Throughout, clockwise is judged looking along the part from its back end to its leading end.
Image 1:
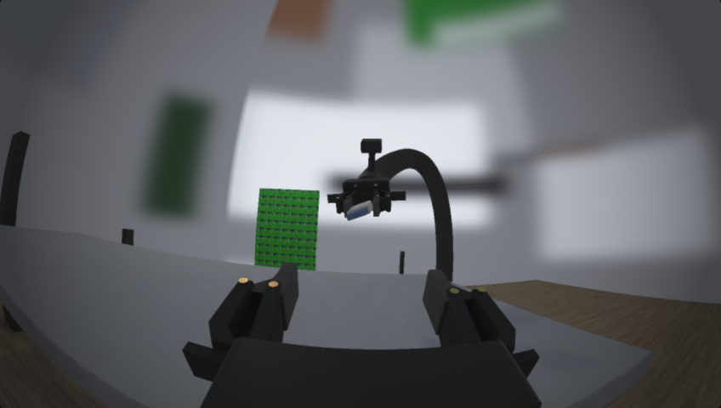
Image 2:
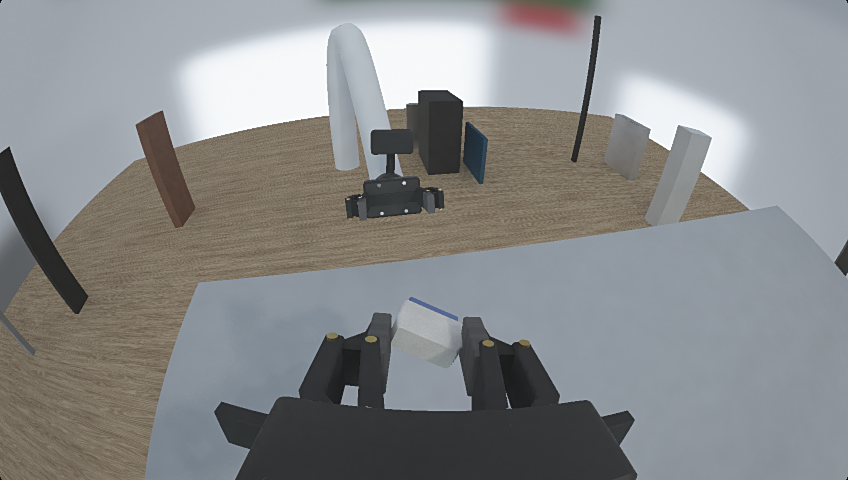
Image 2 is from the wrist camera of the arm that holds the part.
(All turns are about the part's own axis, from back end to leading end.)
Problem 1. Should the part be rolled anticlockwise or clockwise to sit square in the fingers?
anticlockwise
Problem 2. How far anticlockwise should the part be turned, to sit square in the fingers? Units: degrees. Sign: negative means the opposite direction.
20
